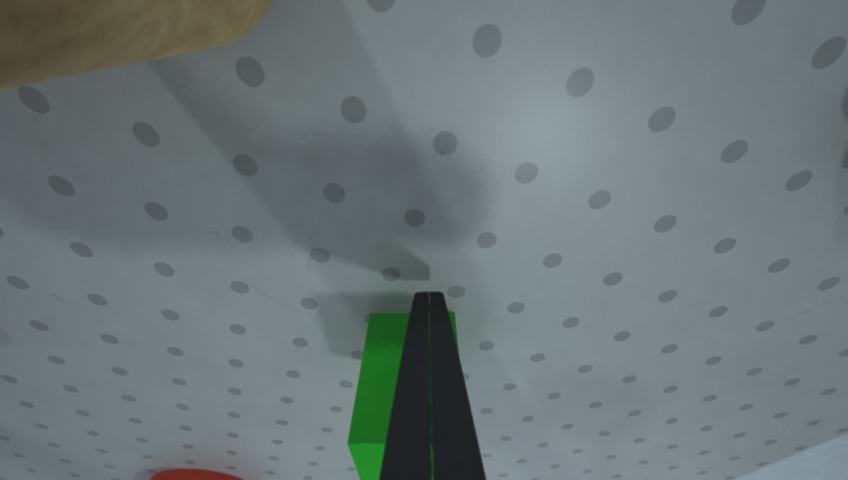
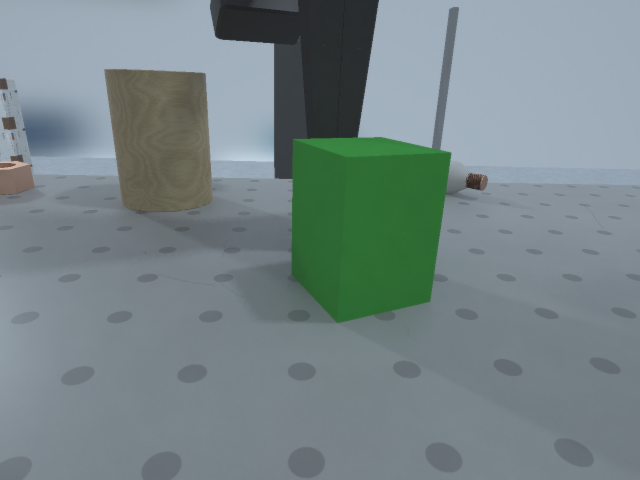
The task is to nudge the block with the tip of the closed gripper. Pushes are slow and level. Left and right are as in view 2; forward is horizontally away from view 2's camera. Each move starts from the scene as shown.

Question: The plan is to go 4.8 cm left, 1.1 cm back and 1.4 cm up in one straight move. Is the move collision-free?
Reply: Yes

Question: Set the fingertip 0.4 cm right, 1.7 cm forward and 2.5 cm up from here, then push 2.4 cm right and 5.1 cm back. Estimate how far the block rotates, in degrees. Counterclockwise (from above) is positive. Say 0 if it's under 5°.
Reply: -31

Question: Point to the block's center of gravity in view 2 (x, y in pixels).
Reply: (361, 220)

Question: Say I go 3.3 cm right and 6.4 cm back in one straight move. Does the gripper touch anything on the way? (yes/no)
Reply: yes

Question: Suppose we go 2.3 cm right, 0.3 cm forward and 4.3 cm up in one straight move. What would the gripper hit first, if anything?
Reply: Nothing

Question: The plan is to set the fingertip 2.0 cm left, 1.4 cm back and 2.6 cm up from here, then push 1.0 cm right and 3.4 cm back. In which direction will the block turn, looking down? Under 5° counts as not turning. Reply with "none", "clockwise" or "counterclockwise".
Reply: counterclockwise

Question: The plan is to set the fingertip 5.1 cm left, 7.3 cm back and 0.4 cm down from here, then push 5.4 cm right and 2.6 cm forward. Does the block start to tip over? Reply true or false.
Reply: false

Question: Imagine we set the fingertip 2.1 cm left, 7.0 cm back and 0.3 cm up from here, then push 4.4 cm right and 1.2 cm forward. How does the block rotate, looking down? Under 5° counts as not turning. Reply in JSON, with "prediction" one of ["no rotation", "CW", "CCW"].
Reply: {"prediction": "CCW"}

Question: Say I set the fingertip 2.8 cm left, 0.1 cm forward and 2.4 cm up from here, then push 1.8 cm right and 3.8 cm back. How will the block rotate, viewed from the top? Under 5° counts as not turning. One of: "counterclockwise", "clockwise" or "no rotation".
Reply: counterclockwise

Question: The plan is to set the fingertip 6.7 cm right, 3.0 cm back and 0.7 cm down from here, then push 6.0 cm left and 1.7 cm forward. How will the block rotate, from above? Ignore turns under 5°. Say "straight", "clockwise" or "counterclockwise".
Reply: counterclockwise

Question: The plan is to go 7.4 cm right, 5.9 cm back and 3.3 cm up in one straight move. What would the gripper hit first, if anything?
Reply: The block

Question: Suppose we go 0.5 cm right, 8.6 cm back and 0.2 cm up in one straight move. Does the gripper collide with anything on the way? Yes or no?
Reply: Yes
